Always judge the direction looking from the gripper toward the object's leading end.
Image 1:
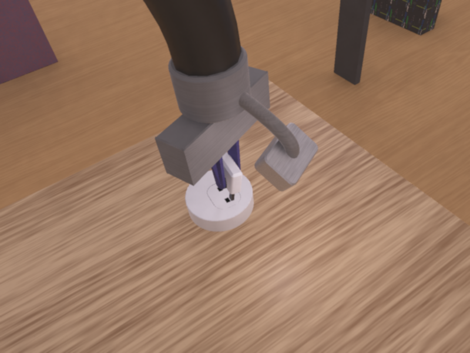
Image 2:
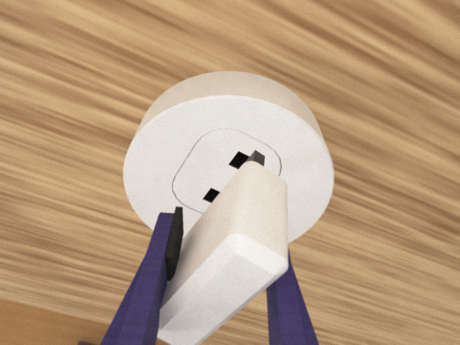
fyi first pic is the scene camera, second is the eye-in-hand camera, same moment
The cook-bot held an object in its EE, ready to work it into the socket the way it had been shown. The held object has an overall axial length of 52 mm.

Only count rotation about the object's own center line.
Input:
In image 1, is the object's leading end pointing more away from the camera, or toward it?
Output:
away
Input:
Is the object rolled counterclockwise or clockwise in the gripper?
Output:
clockwise
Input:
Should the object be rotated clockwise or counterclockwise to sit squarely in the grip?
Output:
counterclockwise
